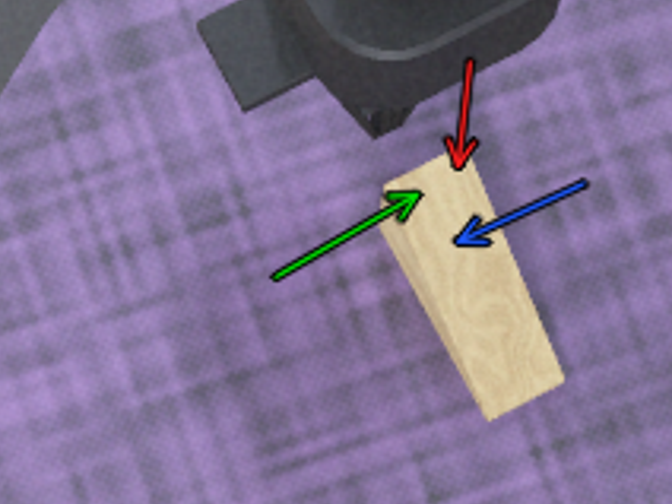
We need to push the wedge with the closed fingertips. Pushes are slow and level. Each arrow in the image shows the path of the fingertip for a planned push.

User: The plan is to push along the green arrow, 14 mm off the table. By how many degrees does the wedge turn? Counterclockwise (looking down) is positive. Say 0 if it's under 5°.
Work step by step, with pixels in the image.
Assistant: The push goes from (275, 277) to (416, 194).
In the image, it goes mostly right.
The center of mass is at (458, 262).
The push's line passes above the center of mass.
Pushing right, above the center of mass, turns it clockwise.
Answer: -31
